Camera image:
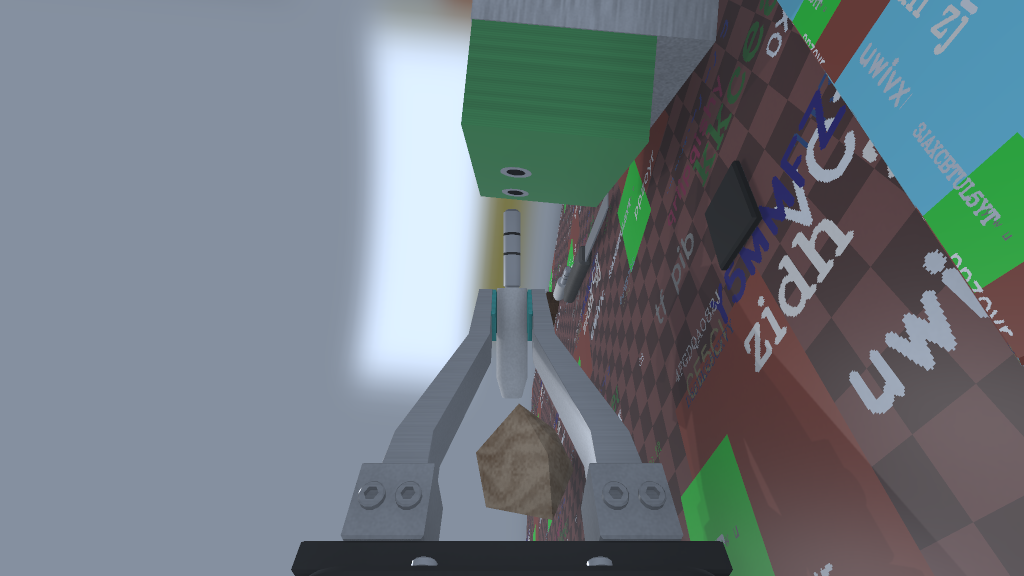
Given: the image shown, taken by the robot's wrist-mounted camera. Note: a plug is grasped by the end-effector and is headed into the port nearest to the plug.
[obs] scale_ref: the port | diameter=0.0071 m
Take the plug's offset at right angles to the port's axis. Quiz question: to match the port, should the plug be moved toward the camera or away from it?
Toward it
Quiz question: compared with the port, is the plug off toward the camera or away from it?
Away from it
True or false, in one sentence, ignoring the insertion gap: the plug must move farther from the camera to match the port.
False, it must not move farther from the camera.
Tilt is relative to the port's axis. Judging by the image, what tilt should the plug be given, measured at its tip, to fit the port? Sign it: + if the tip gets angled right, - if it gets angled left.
6°
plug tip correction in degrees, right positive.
6
